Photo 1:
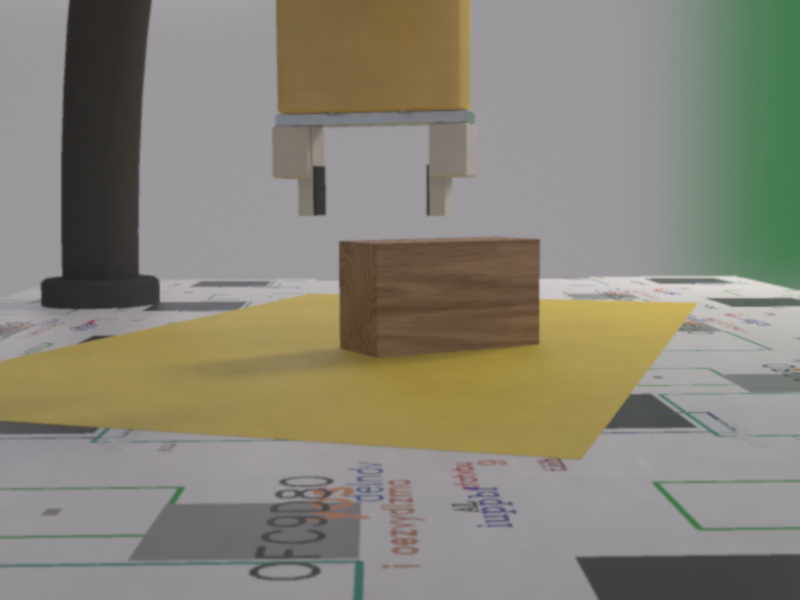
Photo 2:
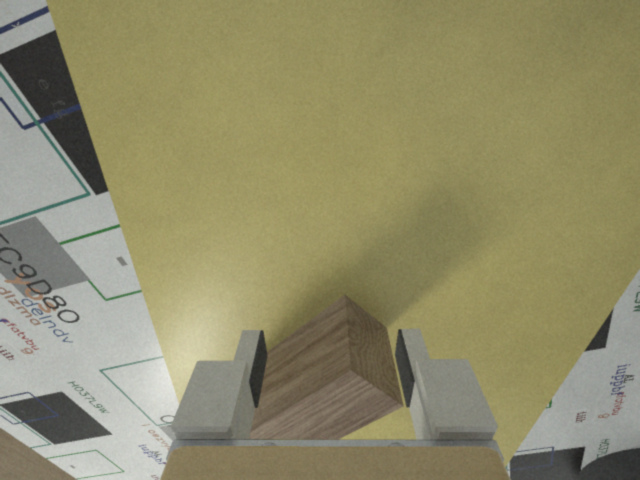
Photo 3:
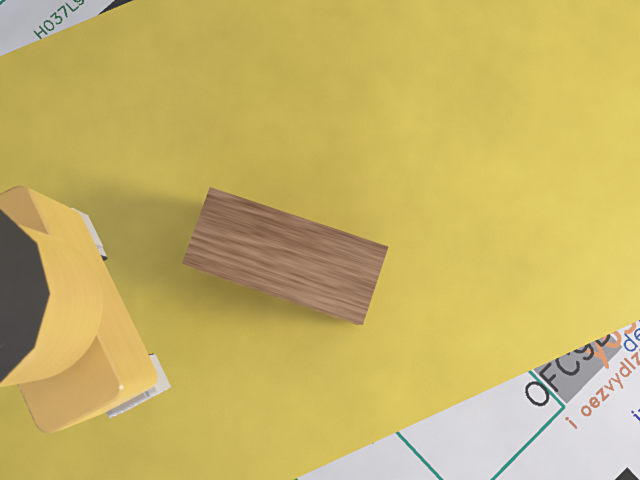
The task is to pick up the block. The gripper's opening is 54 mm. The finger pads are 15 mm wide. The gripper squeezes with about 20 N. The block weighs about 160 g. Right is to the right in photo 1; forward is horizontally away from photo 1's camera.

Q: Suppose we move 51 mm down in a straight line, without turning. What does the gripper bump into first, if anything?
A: Nothing
